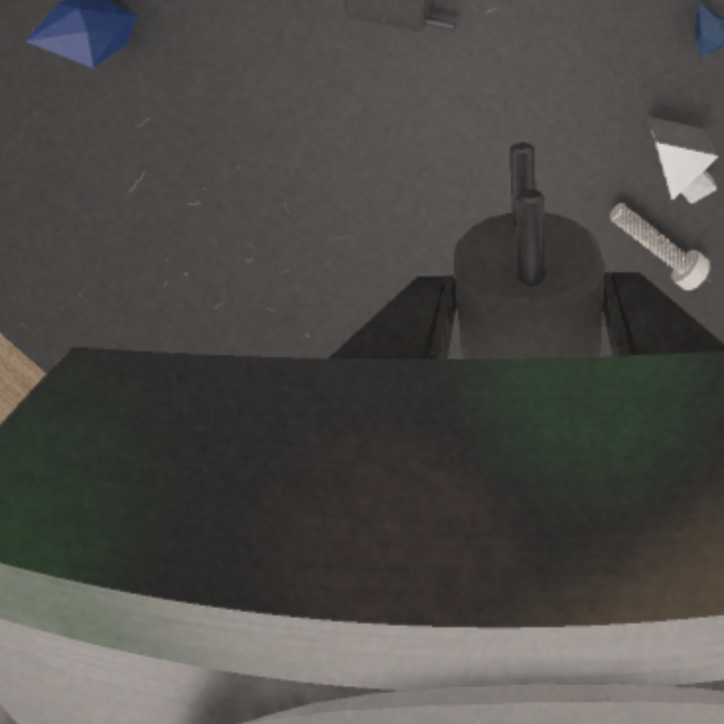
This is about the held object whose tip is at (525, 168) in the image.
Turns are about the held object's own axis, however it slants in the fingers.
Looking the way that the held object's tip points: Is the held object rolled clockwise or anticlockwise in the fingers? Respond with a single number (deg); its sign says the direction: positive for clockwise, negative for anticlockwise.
3

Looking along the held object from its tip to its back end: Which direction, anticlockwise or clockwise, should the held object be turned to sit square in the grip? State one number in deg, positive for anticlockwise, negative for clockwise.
-3

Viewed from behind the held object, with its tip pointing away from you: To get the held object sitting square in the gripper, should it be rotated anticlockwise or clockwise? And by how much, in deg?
3 degrees anticlockwise

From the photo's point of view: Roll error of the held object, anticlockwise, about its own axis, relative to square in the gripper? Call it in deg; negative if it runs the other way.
3
